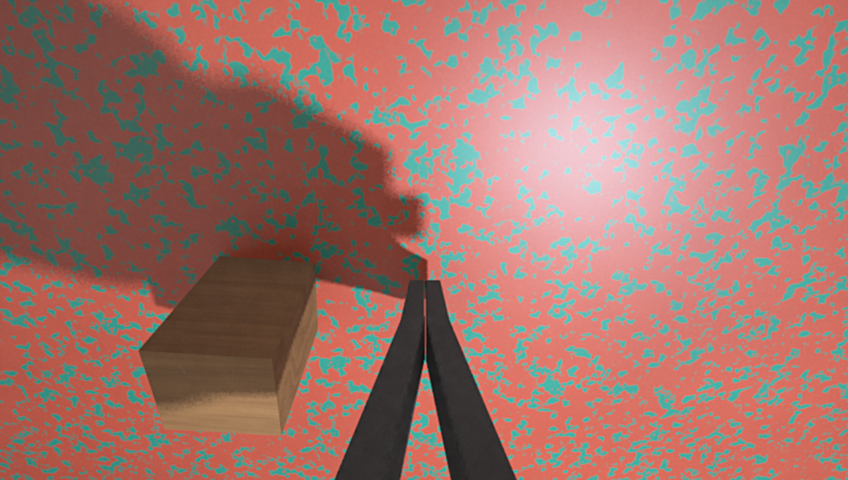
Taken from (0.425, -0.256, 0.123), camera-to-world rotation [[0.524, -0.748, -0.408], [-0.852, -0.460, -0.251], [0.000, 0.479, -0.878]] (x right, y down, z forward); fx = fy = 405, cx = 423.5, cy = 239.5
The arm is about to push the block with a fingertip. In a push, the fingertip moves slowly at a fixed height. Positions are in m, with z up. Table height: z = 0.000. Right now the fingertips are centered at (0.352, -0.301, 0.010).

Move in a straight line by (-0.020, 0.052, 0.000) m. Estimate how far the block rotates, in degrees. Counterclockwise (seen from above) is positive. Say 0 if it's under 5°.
42

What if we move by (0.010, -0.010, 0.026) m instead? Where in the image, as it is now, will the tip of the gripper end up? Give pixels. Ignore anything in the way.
(473, 348)

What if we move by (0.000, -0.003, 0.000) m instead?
(431, 303)
